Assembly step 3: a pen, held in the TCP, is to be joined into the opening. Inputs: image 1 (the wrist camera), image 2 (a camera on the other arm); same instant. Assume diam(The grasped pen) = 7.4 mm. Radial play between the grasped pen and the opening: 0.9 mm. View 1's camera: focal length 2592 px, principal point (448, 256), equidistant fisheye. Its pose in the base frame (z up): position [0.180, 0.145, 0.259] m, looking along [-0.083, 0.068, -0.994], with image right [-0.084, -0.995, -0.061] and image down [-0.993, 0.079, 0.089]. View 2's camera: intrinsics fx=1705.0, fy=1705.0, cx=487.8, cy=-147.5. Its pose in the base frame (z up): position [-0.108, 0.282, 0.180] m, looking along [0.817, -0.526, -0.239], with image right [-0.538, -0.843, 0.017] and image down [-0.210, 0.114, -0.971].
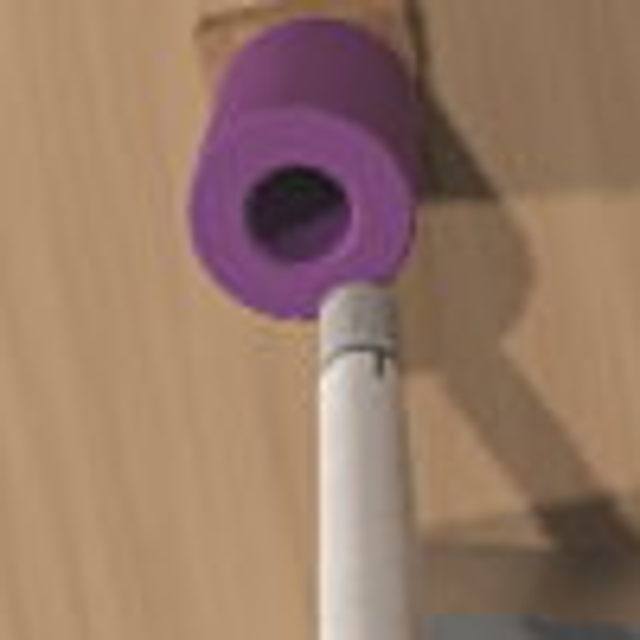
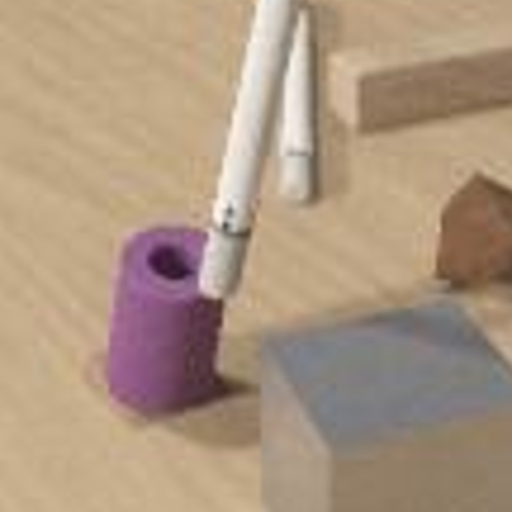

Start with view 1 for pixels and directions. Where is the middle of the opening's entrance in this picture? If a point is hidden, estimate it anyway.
(300, 217)
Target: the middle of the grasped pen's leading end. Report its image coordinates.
(359, 316)
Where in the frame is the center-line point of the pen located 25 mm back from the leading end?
(364, 432)
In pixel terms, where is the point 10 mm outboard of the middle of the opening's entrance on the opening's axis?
(293, 258)
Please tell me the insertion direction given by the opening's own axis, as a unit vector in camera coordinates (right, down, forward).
[0.01, -0.37, 0.93]
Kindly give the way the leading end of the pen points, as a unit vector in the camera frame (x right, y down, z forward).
[-0.05, -0.35, 0.93]
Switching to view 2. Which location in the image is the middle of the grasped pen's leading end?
(218, 289)
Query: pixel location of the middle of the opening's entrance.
(176, 260)
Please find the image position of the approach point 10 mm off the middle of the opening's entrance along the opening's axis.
(182, 218)
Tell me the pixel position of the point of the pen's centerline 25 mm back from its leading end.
(242, 179)
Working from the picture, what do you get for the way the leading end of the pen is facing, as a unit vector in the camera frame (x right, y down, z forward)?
[-0.23, 0.88, 0.41]
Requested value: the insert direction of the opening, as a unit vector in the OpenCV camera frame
[-0.19, 0.87, 0.45]
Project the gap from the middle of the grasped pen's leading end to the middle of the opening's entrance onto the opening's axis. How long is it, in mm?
0.3 mm
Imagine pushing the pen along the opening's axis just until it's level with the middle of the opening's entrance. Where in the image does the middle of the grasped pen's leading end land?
(218, 290)
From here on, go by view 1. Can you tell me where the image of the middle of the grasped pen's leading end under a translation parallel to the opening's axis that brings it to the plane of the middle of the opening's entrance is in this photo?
(359, 315)
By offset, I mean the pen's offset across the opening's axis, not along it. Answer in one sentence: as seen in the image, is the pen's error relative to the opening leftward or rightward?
Its error is rightward.
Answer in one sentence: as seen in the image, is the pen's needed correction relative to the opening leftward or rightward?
Its needed correction is leftward.
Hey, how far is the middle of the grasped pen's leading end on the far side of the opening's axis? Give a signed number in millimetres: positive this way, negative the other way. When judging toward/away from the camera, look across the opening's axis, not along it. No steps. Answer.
+8.7
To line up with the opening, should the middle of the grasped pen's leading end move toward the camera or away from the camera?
Toward
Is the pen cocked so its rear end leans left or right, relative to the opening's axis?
Right
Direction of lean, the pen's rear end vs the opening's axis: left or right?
Right
